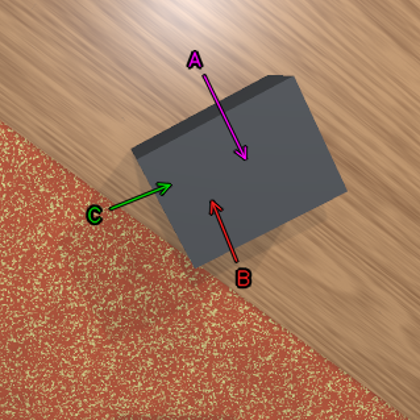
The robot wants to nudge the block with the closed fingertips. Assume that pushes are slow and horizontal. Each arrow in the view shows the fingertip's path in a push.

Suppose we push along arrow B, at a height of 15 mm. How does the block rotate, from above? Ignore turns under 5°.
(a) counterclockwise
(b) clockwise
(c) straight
b
